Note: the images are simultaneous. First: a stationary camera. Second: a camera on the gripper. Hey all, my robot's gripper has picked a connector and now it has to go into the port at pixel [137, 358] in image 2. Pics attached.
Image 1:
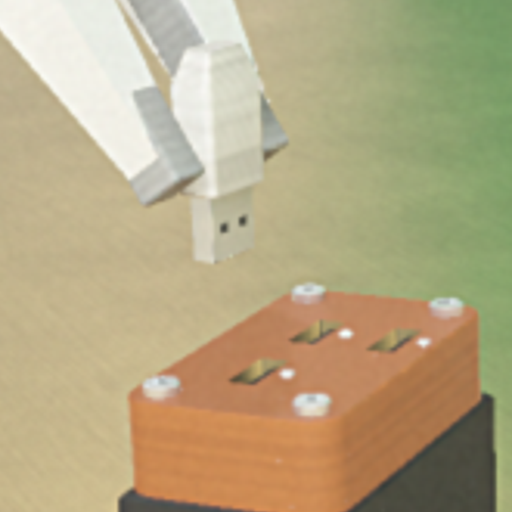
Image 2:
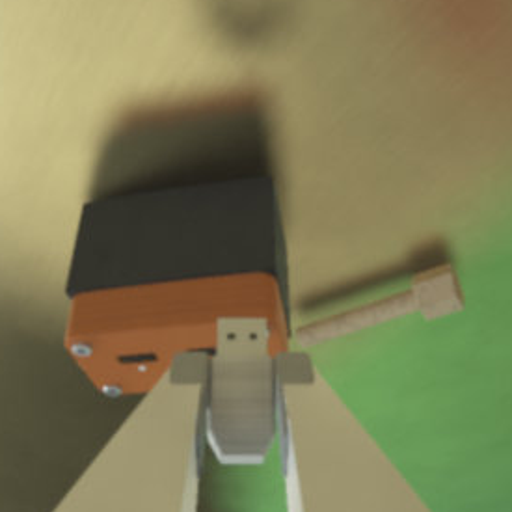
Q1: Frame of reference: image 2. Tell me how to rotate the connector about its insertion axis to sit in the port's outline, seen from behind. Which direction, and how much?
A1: Counterclockwise, 10 degrees
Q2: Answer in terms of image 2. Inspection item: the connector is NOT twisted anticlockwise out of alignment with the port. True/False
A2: True
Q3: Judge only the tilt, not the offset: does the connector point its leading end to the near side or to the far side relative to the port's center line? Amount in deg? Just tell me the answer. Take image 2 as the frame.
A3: 0 degrees
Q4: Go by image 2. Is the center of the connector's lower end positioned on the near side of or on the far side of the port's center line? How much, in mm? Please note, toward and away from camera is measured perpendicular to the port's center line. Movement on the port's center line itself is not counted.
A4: 33.9 mm to the near side
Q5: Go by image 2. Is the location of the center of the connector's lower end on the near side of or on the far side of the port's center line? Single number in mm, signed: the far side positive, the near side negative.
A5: -33.9
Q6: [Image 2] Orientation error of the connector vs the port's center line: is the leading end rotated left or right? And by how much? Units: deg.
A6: 0 degrees
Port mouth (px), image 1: [258, 371]
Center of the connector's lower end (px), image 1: [225, 254]
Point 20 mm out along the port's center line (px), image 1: [251, 250]
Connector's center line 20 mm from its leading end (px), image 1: [218, 142]
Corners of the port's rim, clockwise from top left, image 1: [226, 381], [261, 358], [289, 361], [254, 385]
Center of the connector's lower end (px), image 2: [242, 322]
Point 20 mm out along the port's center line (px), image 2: [131, 419]
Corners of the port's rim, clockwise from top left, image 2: [114, 356], [154, 352], [159, 361], [120, 364]
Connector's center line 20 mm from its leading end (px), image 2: [241, 393]
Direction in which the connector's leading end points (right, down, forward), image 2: [0.00, -0.88, 0.48]
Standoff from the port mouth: 7.2 mm
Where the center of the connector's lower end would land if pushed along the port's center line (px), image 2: [242, 299]
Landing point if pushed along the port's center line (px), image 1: [227, 293]
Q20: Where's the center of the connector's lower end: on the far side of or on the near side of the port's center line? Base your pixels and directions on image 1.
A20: Far side
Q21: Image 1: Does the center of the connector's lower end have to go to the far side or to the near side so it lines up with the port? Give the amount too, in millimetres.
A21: 43.9 mm to the near side
